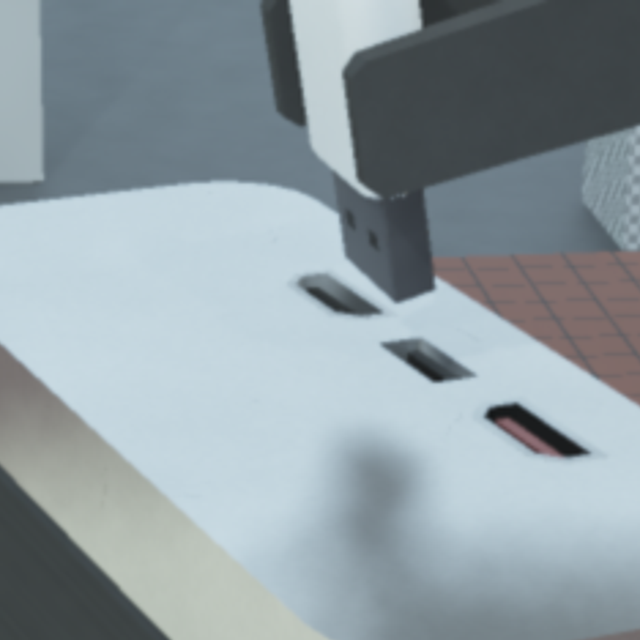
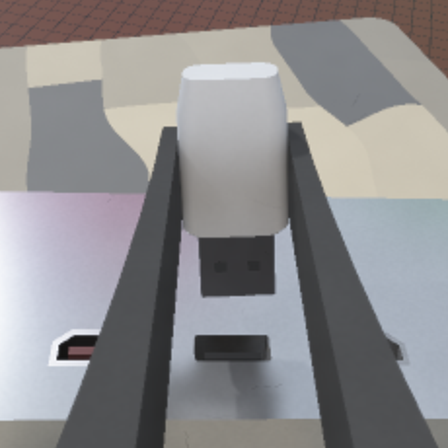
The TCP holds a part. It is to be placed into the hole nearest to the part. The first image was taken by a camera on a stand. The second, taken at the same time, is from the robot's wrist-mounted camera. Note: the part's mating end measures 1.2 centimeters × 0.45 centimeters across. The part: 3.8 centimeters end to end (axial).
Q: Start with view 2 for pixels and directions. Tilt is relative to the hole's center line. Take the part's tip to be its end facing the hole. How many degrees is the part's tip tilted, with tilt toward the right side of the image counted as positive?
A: 6°

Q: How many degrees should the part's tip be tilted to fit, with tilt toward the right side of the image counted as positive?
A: -6°

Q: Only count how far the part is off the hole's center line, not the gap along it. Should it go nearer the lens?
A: Yes

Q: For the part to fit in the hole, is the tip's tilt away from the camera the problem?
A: No

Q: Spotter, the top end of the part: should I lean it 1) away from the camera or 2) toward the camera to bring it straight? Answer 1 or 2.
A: 2

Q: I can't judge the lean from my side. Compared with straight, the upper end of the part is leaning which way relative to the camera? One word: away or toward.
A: away
